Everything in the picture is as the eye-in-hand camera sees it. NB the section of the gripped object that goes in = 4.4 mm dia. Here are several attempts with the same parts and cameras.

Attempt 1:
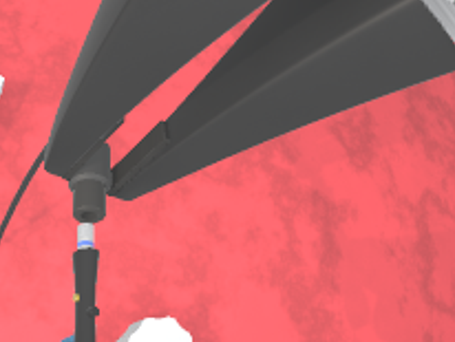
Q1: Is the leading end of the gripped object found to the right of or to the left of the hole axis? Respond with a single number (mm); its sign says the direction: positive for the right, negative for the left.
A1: -0.7

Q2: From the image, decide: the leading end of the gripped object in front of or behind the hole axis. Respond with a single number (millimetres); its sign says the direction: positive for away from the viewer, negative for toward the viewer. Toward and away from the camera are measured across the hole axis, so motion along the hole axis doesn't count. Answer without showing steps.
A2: -2.3

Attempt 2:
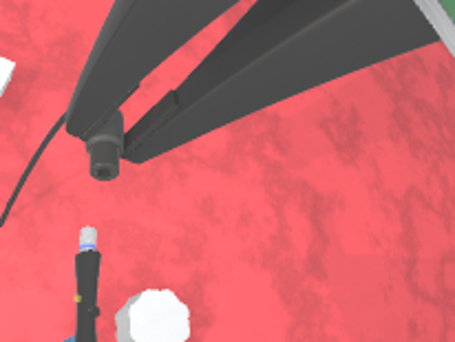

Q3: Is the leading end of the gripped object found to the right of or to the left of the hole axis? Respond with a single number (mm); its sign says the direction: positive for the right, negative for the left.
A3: -4.2

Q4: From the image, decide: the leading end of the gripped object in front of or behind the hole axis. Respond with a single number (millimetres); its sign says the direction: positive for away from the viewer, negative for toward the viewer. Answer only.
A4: -5.4

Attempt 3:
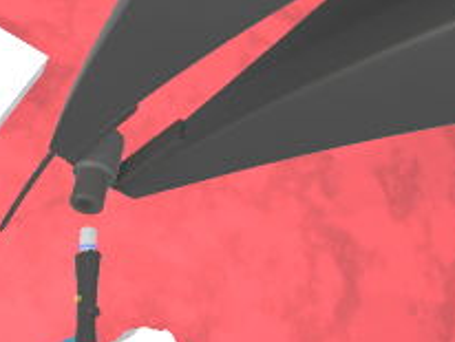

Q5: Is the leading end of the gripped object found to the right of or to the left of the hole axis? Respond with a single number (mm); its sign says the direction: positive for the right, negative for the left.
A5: 2.4

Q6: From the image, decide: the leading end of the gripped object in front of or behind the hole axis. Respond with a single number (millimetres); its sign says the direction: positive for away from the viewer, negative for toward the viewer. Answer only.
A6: 8.2

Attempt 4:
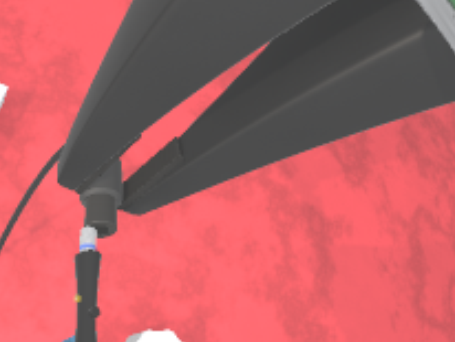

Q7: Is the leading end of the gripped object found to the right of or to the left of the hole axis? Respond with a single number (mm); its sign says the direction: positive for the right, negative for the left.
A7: -3.3

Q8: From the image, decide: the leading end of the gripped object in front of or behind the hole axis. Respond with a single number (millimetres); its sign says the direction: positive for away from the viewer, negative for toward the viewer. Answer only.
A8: -2.5

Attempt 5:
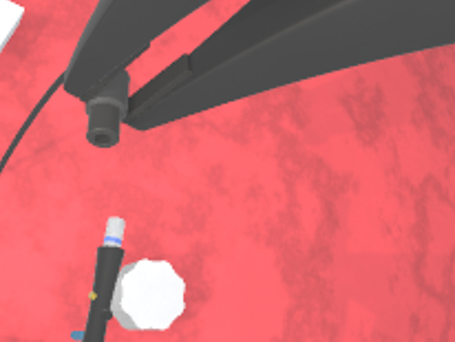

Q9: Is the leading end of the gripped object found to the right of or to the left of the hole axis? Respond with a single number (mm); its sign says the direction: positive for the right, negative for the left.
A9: 5.8

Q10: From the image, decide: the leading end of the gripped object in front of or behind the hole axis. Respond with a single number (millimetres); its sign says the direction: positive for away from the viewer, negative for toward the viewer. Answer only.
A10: 1.7

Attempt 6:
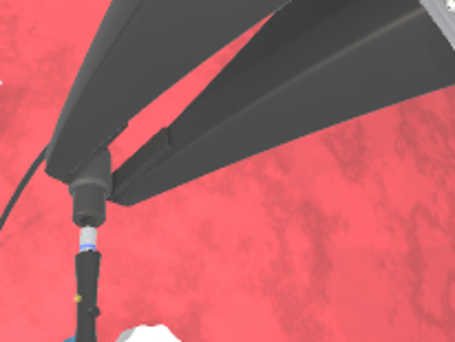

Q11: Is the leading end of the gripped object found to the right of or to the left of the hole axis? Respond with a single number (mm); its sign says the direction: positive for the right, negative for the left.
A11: 0.0

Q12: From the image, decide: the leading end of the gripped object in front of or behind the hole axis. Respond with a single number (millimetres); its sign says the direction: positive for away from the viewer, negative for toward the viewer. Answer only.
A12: 0.0

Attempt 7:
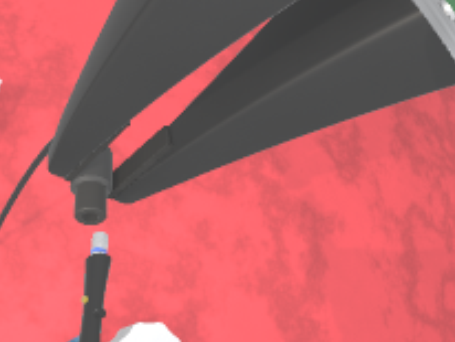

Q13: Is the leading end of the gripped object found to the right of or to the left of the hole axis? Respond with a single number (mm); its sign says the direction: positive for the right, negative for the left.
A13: 2.9

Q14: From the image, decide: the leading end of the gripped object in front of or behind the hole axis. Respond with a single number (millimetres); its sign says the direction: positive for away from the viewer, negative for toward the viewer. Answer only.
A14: 0.9
